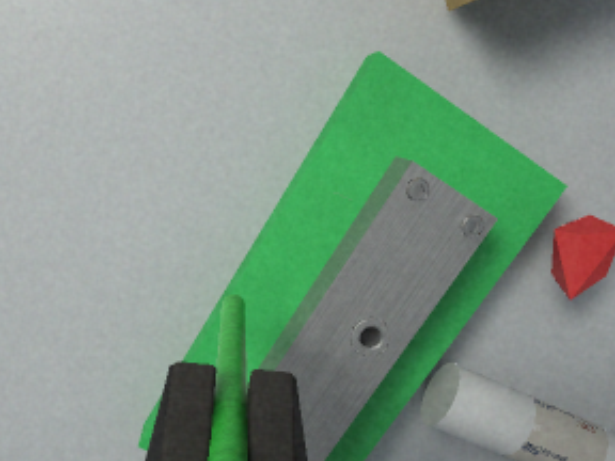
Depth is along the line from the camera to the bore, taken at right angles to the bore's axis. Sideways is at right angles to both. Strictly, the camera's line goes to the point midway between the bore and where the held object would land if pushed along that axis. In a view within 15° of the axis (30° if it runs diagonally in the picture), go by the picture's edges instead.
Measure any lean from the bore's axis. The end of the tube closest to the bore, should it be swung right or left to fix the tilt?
It should be swung left.
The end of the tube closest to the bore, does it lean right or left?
It leans right.
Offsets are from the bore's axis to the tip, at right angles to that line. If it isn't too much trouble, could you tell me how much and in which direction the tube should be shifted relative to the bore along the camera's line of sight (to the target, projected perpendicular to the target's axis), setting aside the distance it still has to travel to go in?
29.1 mm away from the camera
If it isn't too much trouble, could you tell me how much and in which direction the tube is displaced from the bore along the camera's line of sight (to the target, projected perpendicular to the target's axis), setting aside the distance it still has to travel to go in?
29.1 mm toward the camera
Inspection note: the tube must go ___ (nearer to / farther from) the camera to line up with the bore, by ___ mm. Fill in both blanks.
Farther from, 29.1 mm
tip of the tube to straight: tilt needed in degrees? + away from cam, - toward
+2°
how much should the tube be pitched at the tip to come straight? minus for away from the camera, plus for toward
-2°
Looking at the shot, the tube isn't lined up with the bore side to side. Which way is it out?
Left
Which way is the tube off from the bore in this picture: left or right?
left
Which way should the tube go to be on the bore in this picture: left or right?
right
